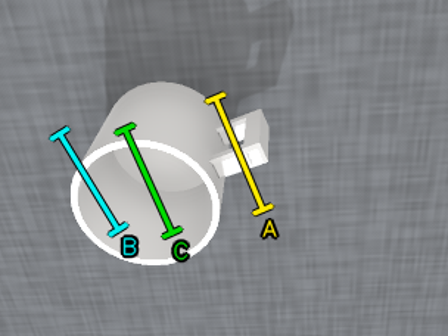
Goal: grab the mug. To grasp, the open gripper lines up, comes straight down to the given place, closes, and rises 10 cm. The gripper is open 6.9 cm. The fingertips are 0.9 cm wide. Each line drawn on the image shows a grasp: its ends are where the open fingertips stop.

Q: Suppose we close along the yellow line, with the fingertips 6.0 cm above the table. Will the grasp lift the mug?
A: Yes.
